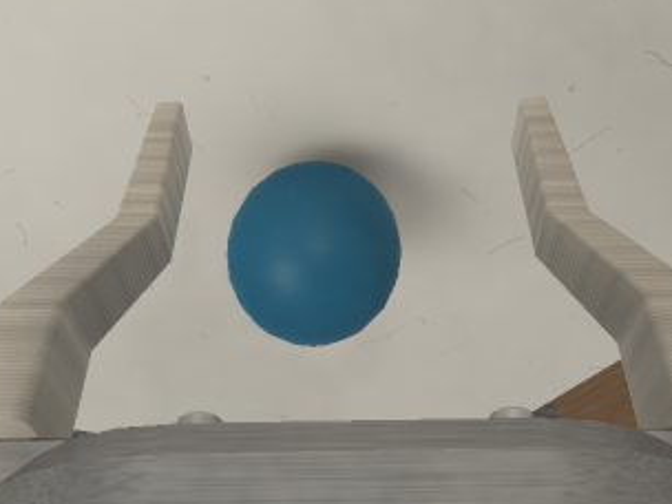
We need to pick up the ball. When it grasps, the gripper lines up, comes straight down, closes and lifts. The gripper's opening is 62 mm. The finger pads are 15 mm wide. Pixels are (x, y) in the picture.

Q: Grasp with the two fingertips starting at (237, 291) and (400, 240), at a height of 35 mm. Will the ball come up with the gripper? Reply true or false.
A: true
